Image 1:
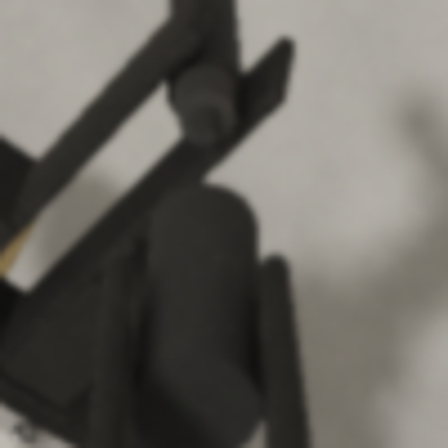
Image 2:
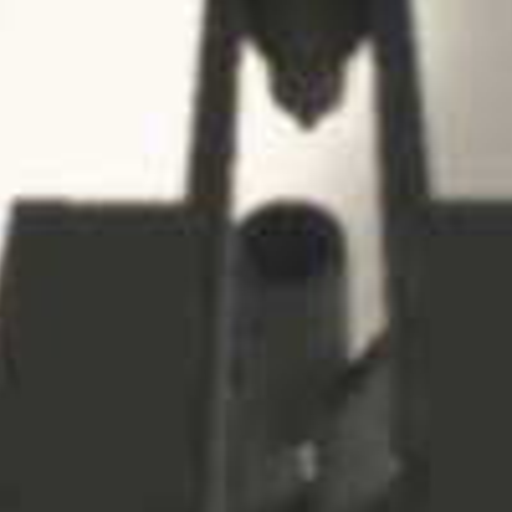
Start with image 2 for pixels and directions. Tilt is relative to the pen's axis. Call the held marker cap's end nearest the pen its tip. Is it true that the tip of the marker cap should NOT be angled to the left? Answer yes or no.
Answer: yes
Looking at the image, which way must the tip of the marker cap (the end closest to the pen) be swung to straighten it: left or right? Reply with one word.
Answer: right
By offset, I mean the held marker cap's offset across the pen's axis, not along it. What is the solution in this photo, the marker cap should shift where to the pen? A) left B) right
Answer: B
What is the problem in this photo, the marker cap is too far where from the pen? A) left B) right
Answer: A
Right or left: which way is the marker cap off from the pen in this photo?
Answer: It's off to the left.
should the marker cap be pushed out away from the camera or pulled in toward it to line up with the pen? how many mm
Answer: pushed out away from the camera, 3 mm
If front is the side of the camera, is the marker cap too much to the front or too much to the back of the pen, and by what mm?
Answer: Too much to the front, 3 mm.
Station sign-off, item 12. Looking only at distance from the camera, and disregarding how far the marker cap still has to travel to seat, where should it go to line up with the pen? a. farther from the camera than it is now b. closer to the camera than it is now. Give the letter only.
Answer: a
